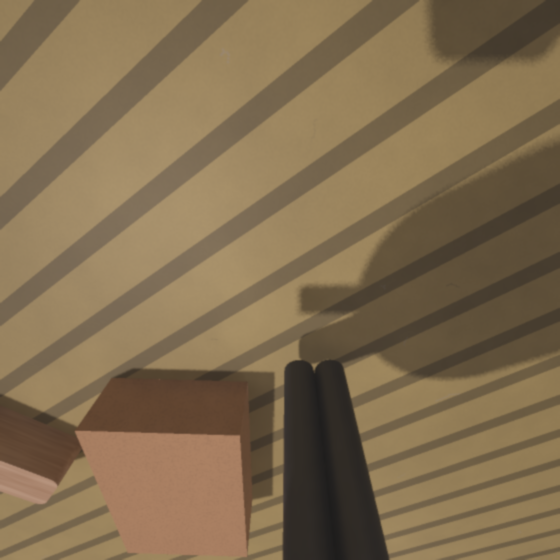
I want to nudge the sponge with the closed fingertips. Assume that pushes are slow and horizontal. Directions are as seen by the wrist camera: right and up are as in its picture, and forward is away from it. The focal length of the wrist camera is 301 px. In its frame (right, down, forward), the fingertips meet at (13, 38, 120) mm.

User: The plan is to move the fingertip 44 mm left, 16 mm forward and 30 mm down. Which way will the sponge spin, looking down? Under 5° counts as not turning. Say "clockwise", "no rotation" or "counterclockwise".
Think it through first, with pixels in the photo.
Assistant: The push goes from (313, 374) to (212, 429).
In the photo, it goes mostly left.
The center of mass is at (183, 473).
The push's line passes above the center of mass.
Pushing left, above the center of mass, turns it counterclockwise.
Answer: counterclockwise
